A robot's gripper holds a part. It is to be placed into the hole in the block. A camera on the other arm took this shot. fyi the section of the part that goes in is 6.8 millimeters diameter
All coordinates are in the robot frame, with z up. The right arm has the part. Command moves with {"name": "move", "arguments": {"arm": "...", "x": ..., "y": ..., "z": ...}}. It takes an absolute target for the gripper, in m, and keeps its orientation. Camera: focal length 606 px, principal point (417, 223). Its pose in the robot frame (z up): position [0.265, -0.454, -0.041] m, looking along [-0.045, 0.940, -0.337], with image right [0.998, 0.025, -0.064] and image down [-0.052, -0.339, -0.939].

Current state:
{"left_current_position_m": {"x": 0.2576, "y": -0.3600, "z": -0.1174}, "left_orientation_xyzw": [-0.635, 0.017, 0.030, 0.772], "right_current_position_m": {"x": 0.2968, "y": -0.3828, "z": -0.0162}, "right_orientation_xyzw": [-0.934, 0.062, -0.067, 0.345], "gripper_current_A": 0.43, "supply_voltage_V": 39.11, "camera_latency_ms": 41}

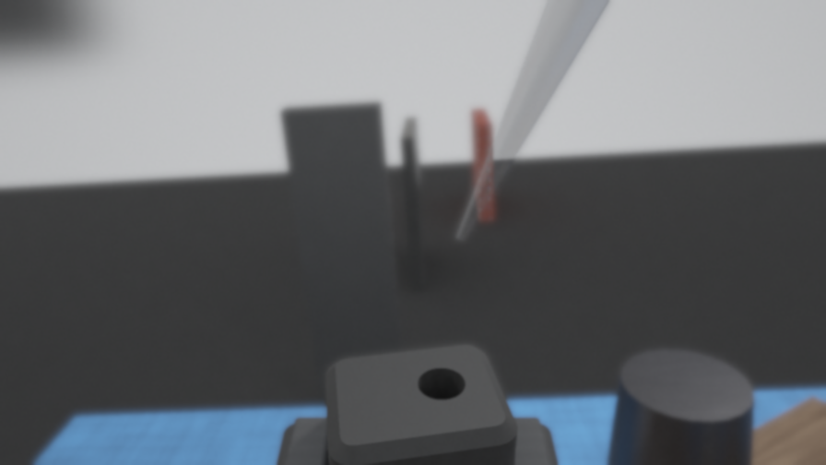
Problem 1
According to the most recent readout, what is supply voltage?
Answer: 39.11 V
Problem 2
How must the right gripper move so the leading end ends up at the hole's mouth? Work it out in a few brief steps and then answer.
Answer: Now at {"x": 0.2968, "y": -0.3828, "z": -0.0162}
Move by {"x": -0.0040, "y": 0.0057, "z": -0.0276}
x: 0.2968 - 0.0040 = 0.2928
y: -0.3828 + 0.0057 = -0.3771
z: -0.0162 - 0.0276 = -0.0438
Answer: {"name": "move", "arguments": {"arm": "right", "x": 0.2928, "y": -0.3771, "z": -0.0438}}
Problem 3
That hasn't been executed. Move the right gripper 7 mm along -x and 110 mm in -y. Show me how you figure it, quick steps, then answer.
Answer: Now at {"x": 0.2968, "y": -0.3828, "z": -0.0162}
Move by {"x": -0.0070, "y": -0.1100, "z": 0.0000}
x: 0.2968 - 0.0070 = 0.2898
y: -0.3828 - 0.1100 = -0.4928
z: -0.0162 + 0.0000 = -0.0162
Answer: {"name": "move", "arguments": {"arm": "right", "x": 0.2898, "y": -0.4928, "z": -0.0162}}
